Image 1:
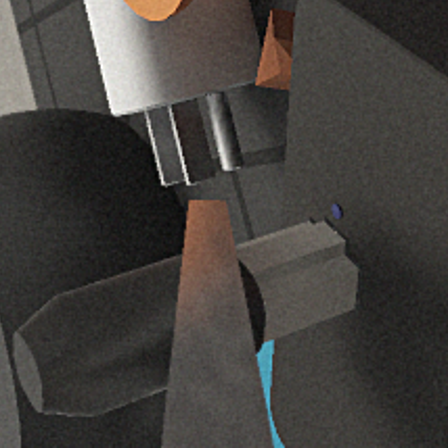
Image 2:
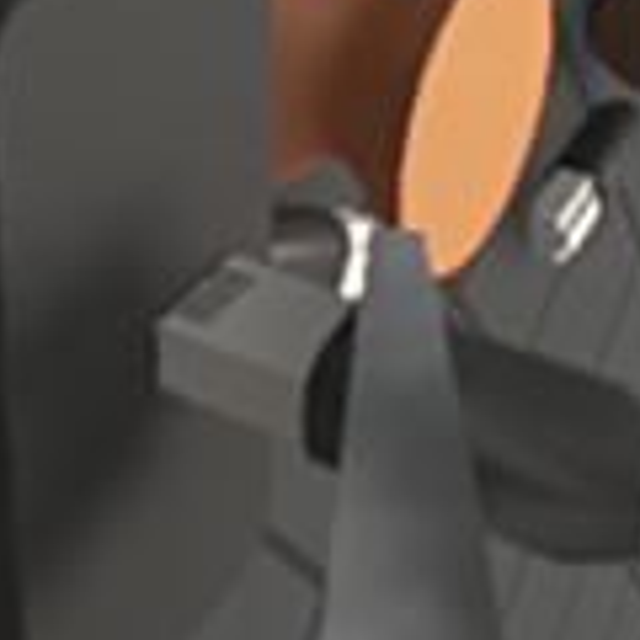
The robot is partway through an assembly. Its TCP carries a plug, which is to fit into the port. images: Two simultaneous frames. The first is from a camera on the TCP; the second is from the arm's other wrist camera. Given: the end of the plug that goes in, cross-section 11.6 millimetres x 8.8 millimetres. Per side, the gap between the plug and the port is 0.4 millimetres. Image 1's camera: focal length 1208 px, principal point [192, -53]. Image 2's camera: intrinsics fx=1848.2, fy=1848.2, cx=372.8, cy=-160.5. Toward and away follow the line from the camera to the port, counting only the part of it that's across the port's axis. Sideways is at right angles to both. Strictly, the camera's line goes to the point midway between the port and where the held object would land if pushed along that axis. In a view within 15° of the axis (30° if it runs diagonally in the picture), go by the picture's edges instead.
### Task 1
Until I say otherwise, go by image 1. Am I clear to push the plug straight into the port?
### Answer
Yes. It's lined up and straight, so slide it straight in.
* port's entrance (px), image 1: [333, 263]
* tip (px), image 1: [333, 263]
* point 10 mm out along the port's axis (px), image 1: [271, 285]
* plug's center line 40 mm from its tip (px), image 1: [60, 360]
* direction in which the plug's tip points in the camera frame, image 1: [0.88, -0.18, 0.45]
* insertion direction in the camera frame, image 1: [0.88, -0.18, 0.45]
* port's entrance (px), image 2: [193, 317]
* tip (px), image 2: [194, 317]
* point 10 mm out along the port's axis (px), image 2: [290, 354]
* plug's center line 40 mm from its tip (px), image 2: [615, 481]
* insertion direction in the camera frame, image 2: [-0.88, -0.21, 0.43]
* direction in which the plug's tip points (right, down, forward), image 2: [-0.88, -0.21, 0.43]
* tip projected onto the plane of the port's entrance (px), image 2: [193, 317]
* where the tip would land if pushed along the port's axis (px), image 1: [333, 263]
